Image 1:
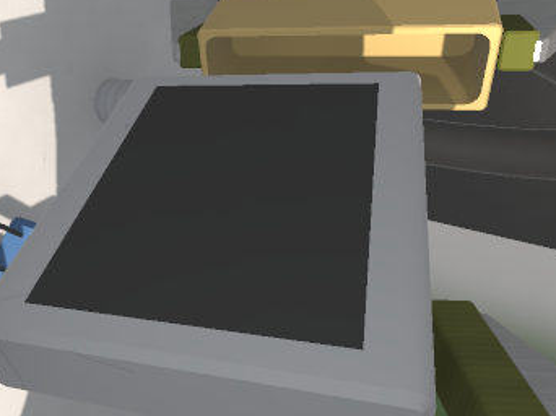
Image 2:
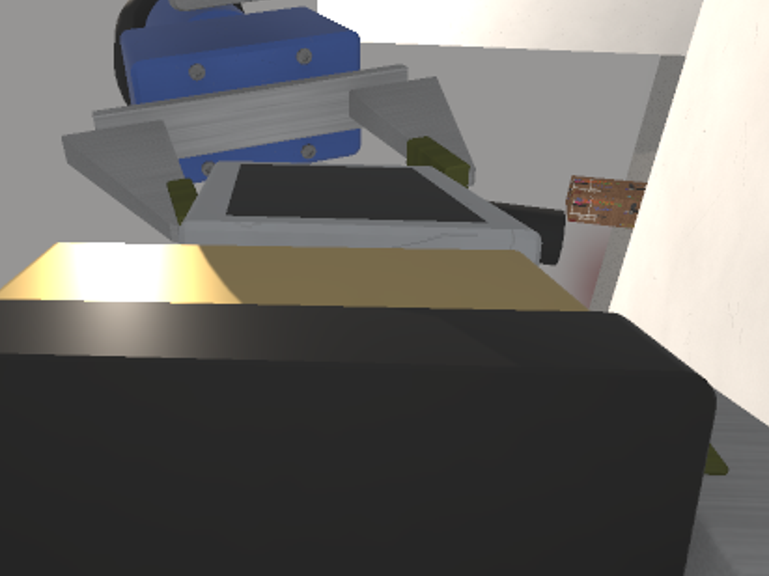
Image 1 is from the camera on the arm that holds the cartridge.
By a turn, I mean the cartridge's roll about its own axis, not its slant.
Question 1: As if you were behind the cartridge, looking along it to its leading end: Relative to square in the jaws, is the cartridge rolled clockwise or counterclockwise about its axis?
counterclockwise
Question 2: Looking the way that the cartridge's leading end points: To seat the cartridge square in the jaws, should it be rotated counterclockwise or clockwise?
clockwise
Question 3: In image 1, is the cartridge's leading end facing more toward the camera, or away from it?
away
